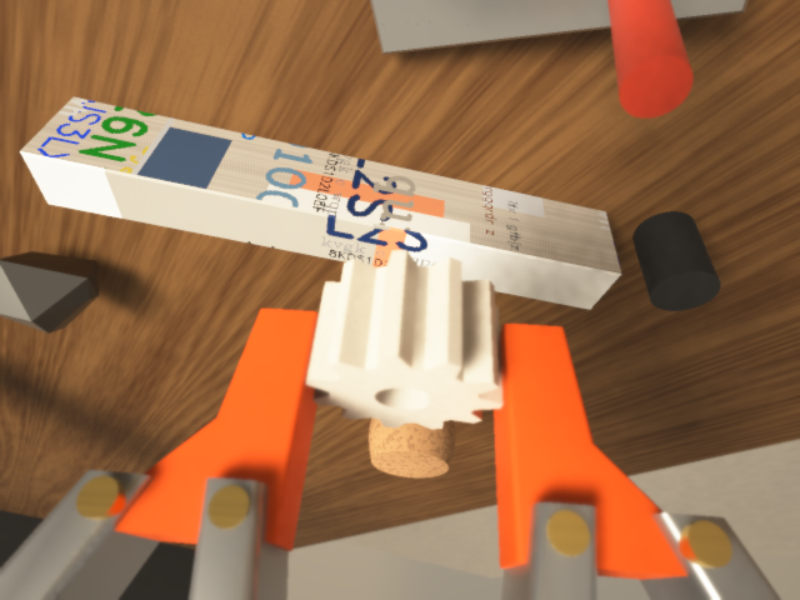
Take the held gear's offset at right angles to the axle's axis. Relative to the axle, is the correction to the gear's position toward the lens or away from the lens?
Toward the lens
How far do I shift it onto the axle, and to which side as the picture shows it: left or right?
27.5 mm to the right
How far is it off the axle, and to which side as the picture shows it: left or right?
27.5 mm to the left
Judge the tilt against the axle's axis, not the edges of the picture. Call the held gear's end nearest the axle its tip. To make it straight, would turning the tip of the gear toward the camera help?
No
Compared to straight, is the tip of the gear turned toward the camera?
Yes
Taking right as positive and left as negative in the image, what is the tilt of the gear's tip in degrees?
-7°
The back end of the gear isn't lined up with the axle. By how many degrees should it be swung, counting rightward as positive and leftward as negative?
-7°
